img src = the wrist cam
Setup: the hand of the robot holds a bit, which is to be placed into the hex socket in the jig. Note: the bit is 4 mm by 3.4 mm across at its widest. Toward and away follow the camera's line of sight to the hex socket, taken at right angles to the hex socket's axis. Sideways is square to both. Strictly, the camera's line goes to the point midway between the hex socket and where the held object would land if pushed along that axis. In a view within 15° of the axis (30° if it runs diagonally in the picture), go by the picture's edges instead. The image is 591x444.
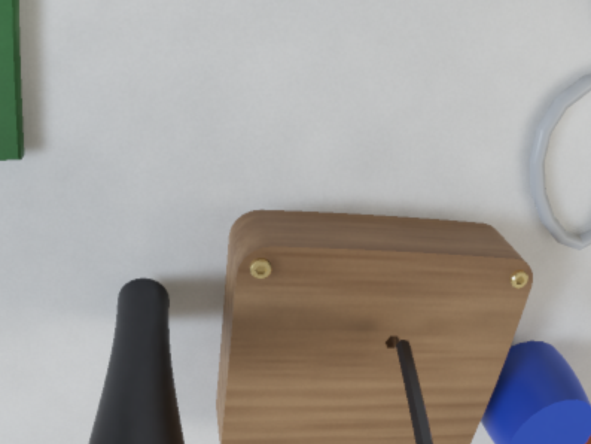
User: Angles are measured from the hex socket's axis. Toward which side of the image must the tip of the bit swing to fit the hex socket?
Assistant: Left
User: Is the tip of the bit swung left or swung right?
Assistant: It's swung right.
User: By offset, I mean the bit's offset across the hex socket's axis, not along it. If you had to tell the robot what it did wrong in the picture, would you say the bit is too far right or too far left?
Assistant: I'd say it's too far right.
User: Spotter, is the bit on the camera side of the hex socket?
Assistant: Yes
